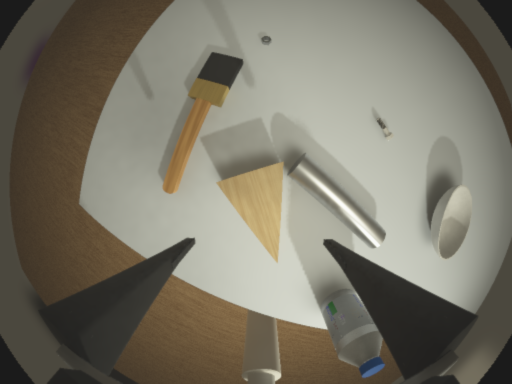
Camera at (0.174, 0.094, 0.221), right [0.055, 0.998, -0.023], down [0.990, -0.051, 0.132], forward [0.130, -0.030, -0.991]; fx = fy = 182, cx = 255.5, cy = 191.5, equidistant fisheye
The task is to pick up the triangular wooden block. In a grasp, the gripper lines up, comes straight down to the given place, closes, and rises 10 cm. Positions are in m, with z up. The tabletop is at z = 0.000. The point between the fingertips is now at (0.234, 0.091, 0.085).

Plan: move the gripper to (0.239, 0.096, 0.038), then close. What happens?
The fingers miss it, and close on air.
